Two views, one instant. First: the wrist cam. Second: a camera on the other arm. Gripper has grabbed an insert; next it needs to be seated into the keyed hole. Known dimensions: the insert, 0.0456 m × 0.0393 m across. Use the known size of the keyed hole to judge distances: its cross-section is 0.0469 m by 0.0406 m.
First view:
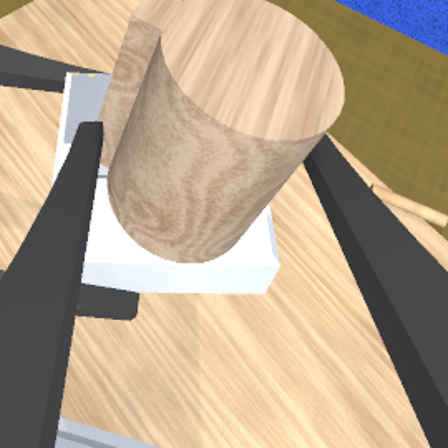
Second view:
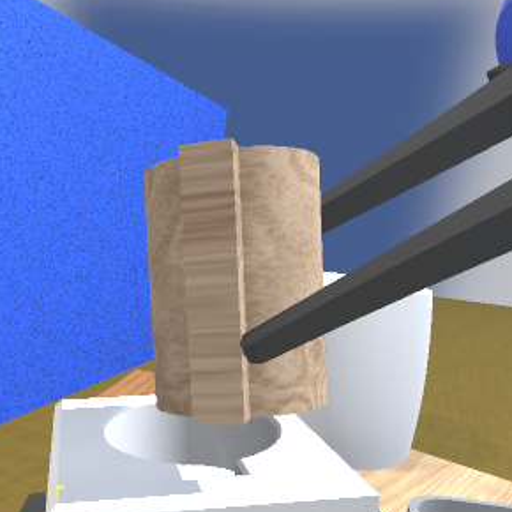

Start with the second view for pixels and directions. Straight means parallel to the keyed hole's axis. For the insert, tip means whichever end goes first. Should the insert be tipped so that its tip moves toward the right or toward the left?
Its tip should move toward the left.
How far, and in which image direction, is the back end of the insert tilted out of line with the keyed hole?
3° to the left
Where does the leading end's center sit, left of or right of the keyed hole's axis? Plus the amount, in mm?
right, 11.6 mm
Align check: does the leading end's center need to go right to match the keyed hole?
no
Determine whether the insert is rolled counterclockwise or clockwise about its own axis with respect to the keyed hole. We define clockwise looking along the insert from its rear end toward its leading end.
clockwise
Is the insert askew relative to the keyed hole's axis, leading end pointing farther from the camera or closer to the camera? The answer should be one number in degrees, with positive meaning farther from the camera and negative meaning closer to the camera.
-10
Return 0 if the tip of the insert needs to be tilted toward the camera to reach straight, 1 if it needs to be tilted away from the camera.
1
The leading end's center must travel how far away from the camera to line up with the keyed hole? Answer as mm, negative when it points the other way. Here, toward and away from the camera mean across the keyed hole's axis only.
-2.4
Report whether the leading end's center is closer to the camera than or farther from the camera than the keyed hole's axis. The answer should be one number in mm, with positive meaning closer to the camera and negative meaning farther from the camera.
-2.4
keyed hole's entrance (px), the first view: x=176, y=159
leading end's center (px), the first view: x=179, y=188
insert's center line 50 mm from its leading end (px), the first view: x=247, y=68
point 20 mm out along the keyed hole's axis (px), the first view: x=184, y=118
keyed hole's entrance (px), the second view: x=189, y=425
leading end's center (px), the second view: x=239, y=402
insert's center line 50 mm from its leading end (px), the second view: x=230, y=186
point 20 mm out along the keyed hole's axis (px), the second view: x=189, y=342
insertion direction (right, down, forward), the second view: [0.02, 0.97, 0.25]
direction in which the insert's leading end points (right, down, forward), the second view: [0.06, 1.00, 0.07]
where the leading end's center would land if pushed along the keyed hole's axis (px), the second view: x=239, y=422
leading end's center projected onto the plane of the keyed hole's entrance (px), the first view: x=177, y=197
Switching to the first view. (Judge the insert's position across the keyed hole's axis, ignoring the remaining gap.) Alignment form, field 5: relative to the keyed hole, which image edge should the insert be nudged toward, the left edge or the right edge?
Left edge
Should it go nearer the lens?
No
